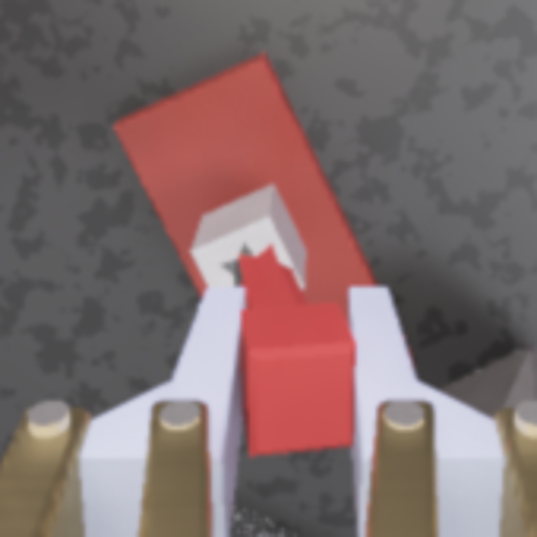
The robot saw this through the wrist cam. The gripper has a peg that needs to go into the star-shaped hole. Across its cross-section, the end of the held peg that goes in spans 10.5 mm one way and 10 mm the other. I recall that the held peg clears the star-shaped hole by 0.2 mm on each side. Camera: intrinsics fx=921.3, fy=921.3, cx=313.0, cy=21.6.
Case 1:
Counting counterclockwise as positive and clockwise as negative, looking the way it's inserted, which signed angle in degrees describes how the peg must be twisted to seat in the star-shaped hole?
25°

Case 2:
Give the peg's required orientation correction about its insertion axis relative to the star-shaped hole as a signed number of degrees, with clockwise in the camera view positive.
-25°

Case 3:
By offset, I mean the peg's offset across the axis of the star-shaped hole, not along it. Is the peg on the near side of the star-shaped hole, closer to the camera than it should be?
Yes

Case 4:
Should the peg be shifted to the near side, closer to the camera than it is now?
No

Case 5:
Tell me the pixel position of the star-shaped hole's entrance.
[248, 270]

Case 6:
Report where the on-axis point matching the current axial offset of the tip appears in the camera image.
[239, 316]

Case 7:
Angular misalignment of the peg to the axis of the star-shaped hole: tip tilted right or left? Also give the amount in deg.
Left, 9 deg

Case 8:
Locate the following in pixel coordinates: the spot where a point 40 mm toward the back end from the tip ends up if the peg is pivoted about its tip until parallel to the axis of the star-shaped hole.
[246, 392]

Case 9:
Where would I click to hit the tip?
[262, 270]

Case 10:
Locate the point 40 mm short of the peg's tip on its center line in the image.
[294, 370]

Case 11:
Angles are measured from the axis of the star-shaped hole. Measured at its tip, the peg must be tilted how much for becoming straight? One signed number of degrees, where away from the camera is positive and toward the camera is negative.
-6°

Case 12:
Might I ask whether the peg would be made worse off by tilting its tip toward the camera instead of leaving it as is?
No

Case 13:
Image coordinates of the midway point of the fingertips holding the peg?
[297, 334]

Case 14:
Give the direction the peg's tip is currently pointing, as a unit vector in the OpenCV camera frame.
[-0.16, -0.08, 0.98]

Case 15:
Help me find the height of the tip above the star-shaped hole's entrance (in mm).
20.3 mm

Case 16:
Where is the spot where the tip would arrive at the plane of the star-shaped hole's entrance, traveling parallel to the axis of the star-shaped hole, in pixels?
[268, 228]
